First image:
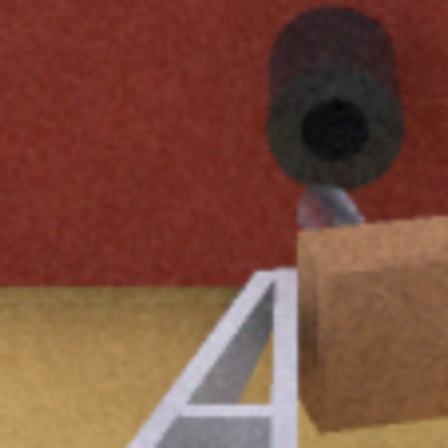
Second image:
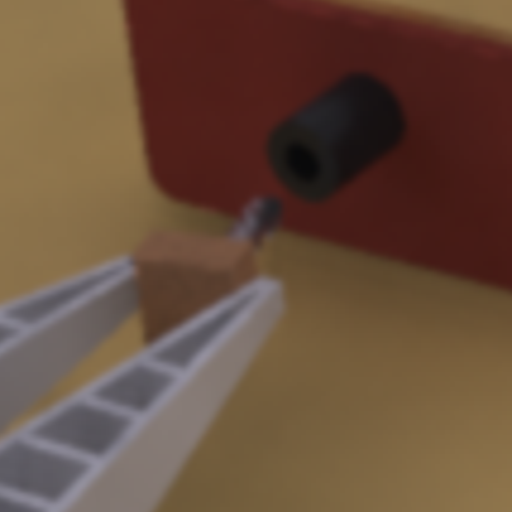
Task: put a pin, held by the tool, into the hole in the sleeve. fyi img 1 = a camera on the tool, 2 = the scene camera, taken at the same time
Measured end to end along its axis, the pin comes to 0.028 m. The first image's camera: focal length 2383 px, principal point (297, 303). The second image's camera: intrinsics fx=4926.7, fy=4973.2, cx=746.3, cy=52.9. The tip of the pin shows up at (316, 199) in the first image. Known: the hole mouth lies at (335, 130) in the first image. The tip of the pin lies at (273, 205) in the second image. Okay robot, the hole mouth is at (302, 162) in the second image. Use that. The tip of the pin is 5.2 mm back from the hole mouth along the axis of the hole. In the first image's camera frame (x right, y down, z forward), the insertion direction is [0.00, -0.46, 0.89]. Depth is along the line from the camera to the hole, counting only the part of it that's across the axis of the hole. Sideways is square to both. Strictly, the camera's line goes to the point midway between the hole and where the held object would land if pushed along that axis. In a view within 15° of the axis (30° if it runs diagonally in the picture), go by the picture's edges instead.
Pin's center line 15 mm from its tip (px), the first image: (363, 271)
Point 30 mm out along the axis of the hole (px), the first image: (340, 282)
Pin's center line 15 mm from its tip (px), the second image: (228, 259)
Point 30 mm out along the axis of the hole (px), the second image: (164, 265)
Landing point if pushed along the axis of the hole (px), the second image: (296, 187)
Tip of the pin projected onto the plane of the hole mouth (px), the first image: (316, 175)

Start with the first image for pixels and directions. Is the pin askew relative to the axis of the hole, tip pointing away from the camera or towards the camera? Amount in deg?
0 deg

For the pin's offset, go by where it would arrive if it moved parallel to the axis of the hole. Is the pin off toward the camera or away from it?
away

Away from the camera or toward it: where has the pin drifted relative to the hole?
Away from it

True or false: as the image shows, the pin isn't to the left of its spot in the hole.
False

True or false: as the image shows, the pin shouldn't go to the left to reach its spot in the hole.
True

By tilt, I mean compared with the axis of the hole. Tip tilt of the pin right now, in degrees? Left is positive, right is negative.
+14°

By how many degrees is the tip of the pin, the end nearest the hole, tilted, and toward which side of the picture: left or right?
14° to the left
